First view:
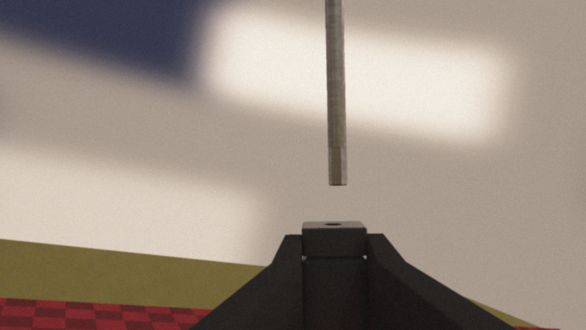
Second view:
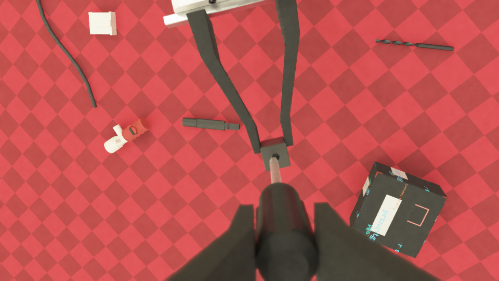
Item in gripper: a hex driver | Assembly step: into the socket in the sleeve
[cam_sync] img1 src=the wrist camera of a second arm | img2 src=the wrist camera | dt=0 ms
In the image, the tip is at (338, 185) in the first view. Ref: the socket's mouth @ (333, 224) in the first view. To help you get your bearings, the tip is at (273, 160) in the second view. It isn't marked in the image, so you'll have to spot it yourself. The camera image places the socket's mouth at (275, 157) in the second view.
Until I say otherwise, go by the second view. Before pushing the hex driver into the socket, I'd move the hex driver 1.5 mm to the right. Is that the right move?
Not yet. Roll the hex driver 11 degrees anticlockwise, as seen from its back end. Then make that move, and push it straight in.
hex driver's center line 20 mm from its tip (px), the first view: (336, 108)
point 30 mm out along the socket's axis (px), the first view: (330, 109)
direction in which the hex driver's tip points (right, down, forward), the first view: [0.02, 1.00, -0.01]
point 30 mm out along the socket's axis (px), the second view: (277, 168)
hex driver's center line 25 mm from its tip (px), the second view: (275, 170)
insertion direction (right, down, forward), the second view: [0.03, -0.16, 0.99]
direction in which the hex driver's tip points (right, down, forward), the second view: [0.03, -0.16, 0.99]
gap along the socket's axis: 10.2 mm
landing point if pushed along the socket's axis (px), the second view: (273, 157)
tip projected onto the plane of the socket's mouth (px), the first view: (338, 224)
